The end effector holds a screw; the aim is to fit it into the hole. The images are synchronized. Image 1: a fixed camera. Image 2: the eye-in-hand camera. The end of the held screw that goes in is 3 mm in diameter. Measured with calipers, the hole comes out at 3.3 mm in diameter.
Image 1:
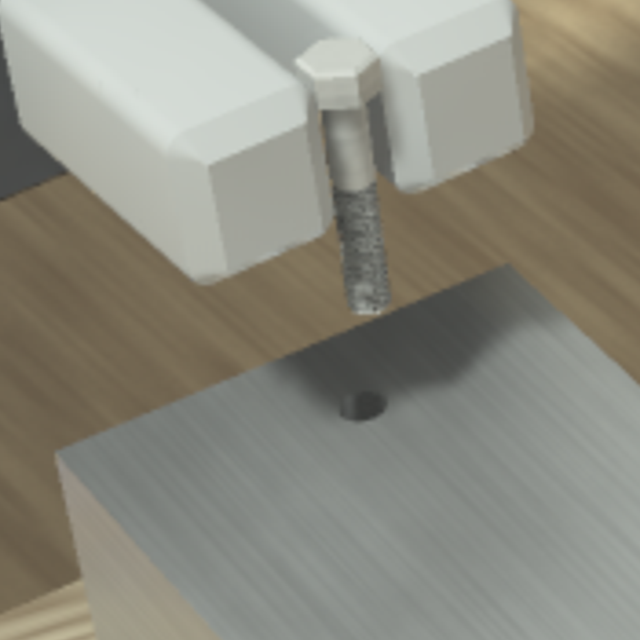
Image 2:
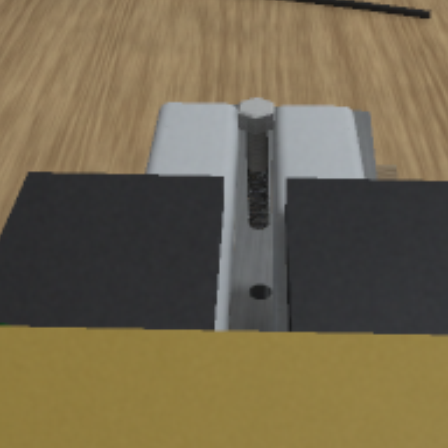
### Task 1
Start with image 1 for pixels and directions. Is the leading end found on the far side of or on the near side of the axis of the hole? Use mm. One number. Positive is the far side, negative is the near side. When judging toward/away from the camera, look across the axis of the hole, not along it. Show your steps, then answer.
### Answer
Image 1: leading end at (369, 303), hole at (362, 406)
Image 2: leading end at (259, 223), hole at (260, 291)
Let g be the gap along the axis, d the offset away from image 1's camera, and s the offset to the right in image 1
s ≈ 1.6 mm
In image 1 it looks 6.7 mm out along the axis: 0.8 g + 0.6 d = 6.7
In image 2 it looks 9.4 mm out along the axis: 0.75 g - 0.6 d + 0.27 s = 9.4
Solving: g = 10.1 mm, d = -2.3 mm
Final answer: -2.3

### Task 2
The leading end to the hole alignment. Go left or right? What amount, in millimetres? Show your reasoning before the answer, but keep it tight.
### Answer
Leading end at (369, 303), hole at (362, 406)
Gap along the axis ≈ 10.1 mm
Pushed straight in, it lands at (389, 422)
Its miss has a component of 23.6 px right
Scale that way ≈ 15.04 px/mm
Offset = 23.6 / 15.04 = 1.6 mm
Final answer: Left, 1.6 mm
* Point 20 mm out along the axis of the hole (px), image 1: (321, 166)
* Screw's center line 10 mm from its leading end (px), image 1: (352, 177)
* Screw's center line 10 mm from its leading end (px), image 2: (257, 165)
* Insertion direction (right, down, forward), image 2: [-0.03, 0.89, 0.46]
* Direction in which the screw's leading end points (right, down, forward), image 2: [0.02, 0.88, 0.47]
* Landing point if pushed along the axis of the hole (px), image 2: (257, 279)

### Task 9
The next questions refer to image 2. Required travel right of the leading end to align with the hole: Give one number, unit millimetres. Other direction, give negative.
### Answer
0.5
